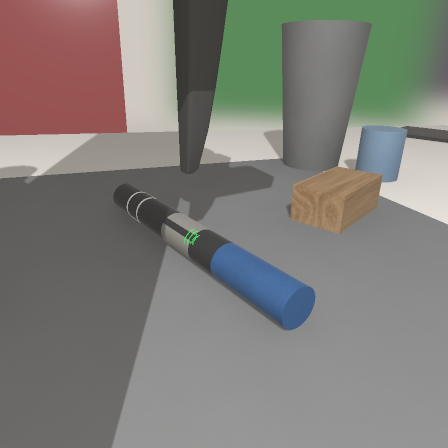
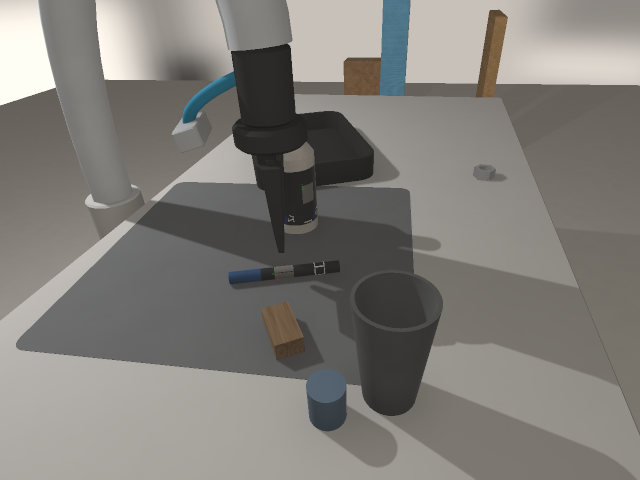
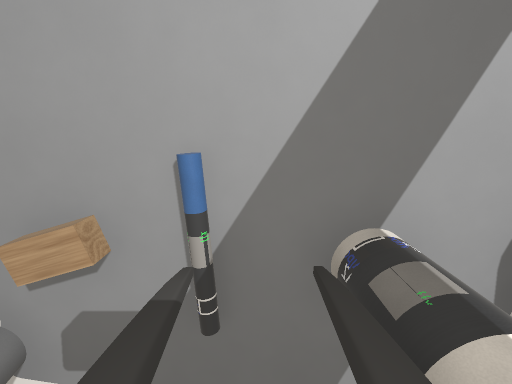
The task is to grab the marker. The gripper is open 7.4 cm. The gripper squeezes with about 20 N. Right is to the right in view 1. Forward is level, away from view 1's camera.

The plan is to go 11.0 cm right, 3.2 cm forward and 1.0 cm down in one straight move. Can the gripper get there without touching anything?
Yes
